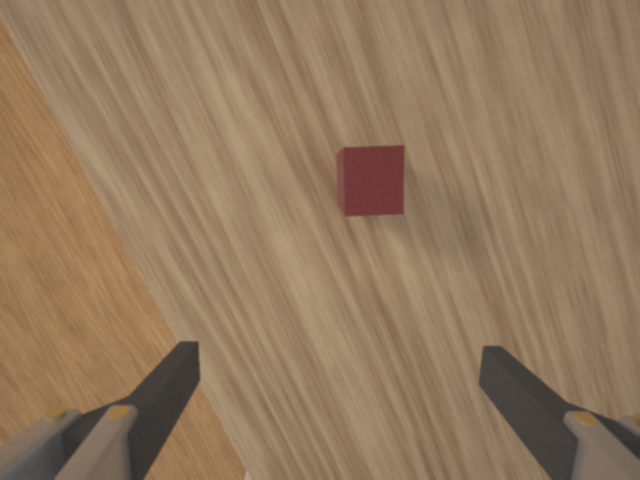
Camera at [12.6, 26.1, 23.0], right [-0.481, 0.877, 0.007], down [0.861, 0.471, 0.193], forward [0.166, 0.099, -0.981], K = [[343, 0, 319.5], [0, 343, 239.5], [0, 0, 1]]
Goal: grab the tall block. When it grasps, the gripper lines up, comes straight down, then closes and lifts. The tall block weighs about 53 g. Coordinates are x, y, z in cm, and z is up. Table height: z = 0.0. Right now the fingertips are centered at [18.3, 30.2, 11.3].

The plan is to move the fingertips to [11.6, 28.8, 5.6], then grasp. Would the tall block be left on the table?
No
